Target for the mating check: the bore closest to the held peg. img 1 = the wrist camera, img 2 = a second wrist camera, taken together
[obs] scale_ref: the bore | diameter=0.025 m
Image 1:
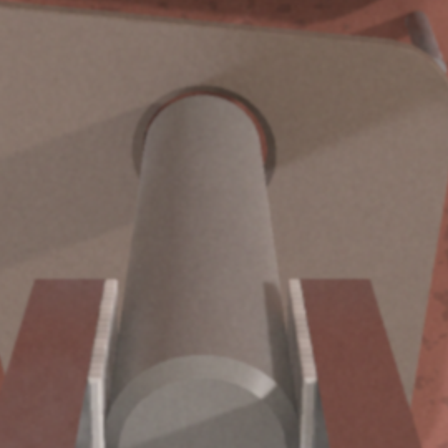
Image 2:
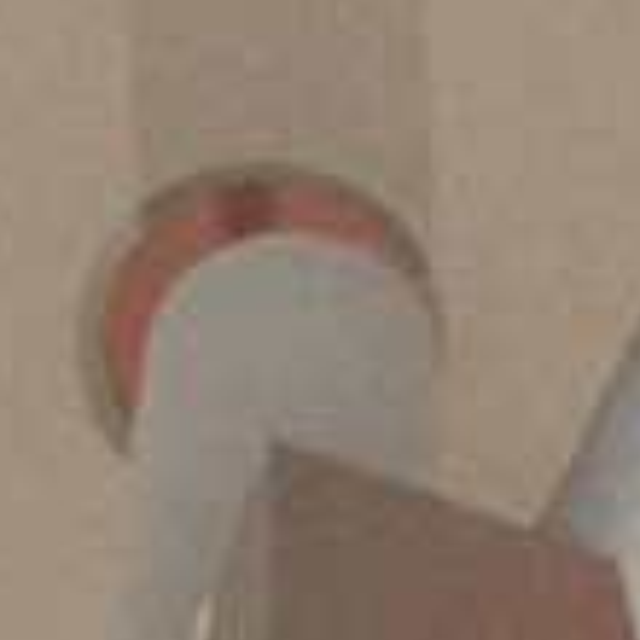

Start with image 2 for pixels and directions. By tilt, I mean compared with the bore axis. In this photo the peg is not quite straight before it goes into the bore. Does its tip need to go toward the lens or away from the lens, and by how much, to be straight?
Away from the lens, 5°

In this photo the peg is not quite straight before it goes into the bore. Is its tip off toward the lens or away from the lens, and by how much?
Toward the lens, 5°

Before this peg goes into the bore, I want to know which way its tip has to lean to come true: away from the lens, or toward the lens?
Away from the lens

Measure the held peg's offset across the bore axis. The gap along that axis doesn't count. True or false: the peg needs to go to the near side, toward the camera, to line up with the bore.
True

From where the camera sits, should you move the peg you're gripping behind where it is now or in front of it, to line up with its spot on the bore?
In front

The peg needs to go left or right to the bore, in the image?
Left
